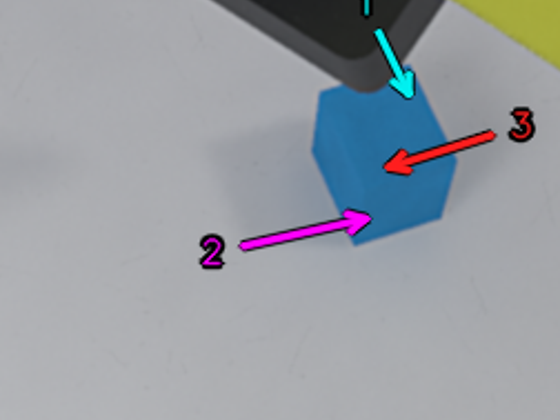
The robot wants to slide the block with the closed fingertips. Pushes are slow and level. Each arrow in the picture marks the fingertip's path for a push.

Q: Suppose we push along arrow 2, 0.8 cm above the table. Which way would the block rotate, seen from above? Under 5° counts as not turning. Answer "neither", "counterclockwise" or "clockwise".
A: counterclockwise
